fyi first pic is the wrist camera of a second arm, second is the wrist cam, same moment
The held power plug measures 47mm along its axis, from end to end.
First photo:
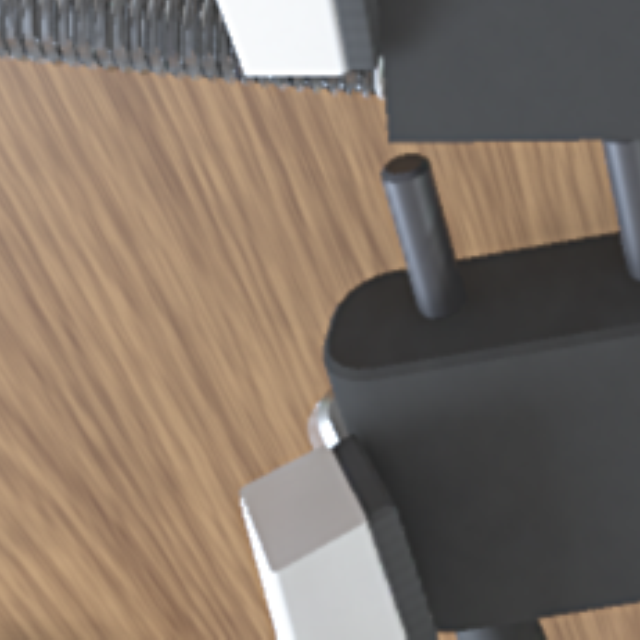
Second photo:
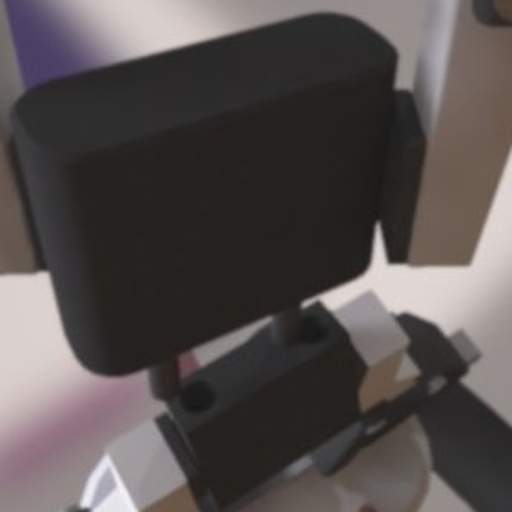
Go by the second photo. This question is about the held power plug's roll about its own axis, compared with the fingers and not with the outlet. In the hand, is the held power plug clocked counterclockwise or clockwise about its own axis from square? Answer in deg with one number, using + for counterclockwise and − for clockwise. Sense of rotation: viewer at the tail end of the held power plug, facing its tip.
28

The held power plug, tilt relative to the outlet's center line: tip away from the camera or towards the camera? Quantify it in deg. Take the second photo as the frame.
Towards, 1°

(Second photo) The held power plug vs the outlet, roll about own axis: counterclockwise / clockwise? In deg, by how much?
Clockwise, 1°

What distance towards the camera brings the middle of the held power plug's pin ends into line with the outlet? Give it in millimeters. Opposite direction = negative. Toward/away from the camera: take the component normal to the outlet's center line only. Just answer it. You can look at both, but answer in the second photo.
-0.2

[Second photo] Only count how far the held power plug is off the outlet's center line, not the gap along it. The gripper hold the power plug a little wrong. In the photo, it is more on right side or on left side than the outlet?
Left side

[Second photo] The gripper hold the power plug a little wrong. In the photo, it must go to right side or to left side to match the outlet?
Right side

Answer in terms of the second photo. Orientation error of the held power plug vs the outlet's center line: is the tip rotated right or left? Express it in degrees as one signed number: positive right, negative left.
-10
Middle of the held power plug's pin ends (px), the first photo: (513, 144)
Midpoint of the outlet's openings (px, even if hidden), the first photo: (557, 117)
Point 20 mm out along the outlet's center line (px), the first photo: (561, 315)
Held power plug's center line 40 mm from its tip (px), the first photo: (598, 496)
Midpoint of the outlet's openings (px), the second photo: (255, 362)
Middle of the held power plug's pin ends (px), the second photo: (228, 363)
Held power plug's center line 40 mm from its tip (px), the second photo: (218, 127)
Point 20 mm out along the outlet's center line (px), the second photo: (228, 270)
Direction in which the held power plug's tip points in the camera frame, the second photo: [-0.02, 0.75, 0.66]
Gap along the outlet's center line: 2.0 mm
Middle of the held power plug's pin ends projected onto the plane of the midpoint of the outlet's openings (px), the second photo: (231, 371)
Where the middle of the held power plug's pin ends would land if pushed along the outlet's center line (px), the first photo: (512, 122)
